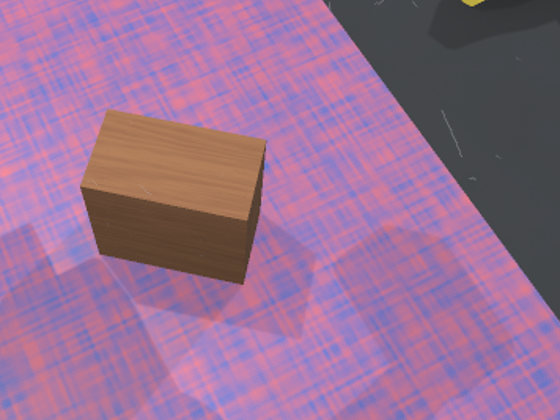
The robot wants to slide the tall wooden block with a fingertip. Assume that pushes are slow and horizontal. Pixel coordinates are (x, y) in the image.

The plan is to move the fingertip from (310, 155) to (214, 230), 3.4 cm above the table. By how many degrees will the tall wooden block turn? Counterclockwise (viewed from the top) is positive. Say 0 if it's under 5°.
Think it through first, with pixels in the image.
In the image, it goes mostly left.
The center of mass is at (178, 200). Projected to the push's height, it's at (177, 195).
The push's line passes below the center of mass.
Pushing left, below the center of mass, turns it clockwise.
Answer: -26
